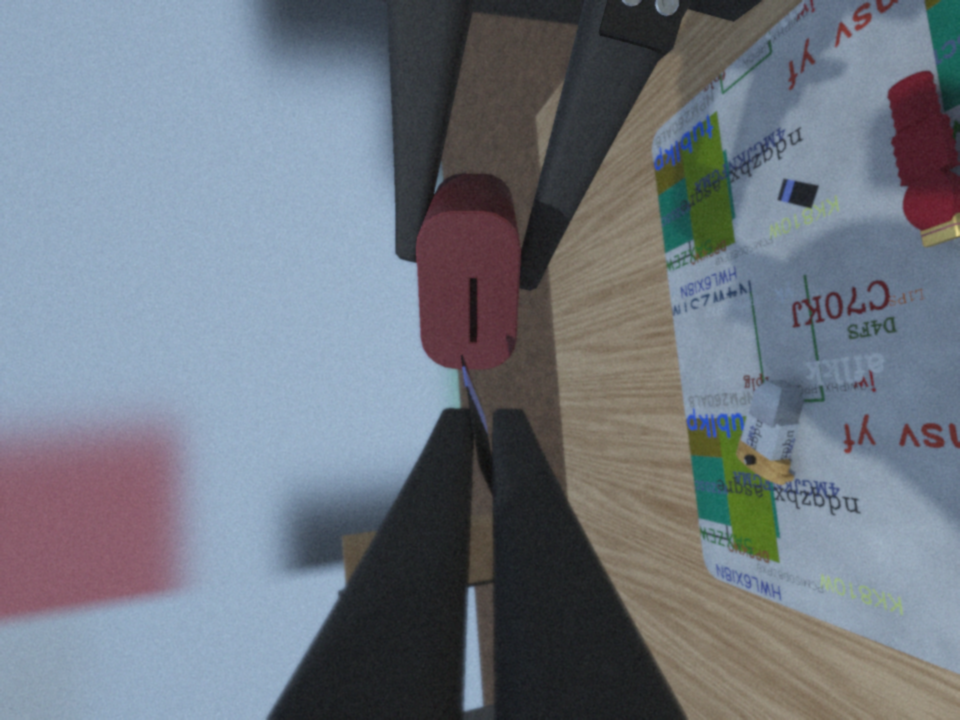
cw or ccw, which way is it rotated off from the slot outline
ccw

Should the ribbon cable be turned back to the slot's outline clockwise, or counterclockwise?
clockwise

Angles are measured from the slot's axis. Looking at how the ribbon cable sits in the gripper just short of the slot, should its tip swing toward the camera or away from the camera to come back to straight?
Its tip should swing 8° away from the camera.

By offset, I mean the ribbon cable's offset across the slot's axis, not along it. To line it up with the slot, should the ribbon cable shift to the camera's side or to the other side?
the camera's side

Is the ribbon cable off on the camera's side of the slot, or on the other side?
the other side

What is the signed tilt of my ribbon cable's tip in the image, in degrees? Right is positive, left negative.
-8°

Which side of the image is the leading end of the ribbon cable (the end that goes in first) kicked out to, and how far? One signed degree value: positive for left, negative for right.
8°

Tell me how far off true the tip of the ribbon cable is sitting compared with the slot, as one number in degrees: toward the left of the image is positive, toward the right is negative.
8°

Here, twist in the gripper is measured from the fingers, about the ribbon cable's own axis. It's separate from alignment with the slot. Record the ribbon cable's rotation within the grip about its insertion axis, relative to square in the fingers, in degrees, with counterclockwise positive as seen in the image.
+17°

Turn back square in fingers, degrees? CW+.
+17°

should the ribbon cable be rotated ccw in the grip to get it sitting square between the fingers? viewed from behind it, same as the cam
no
